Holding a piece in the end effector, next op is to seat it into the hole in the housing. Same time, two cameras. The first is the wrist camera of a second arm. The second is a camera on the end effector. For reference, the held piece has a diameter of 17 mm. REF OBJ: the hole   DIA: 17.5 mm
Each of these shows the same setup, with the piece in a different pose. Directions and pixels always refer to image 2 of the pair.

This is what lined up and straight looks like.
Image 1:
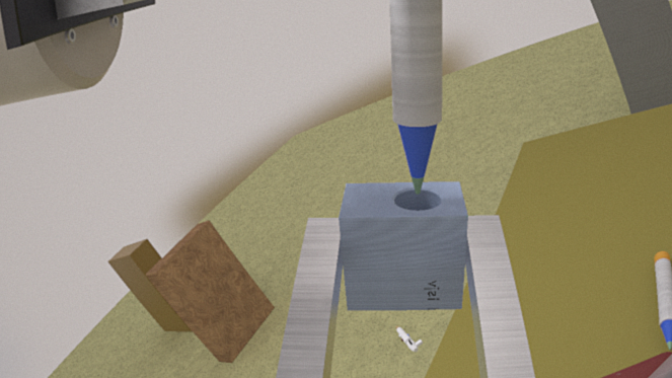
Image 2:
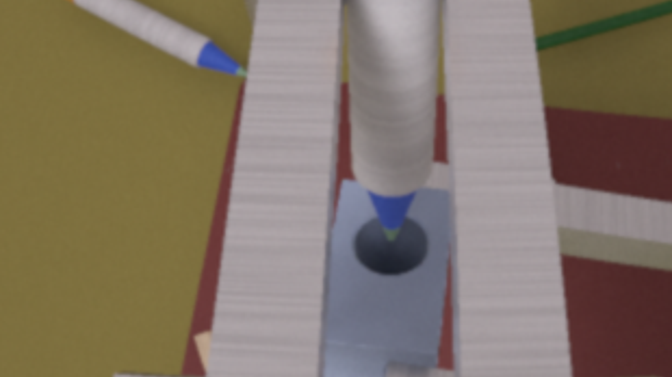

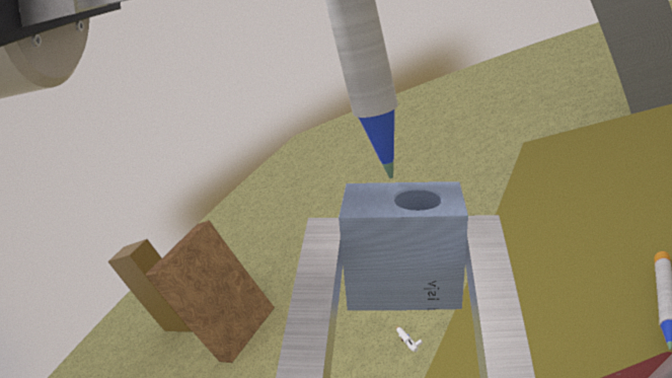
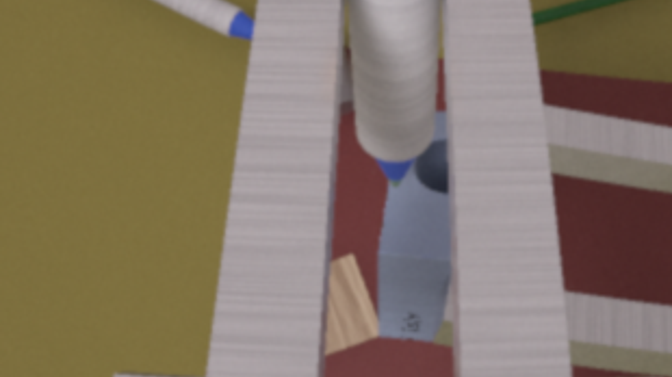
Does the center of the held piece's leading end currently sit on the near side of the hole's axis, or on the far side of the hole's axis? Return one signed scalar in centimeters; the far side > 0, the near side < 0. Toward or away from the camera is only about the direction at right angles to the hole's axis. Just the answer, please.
-0.92
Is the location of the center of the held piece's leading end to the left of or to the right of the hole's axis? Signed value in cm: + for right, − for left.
-1.29
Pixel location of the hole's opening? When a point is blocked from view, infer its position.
(448, 164)
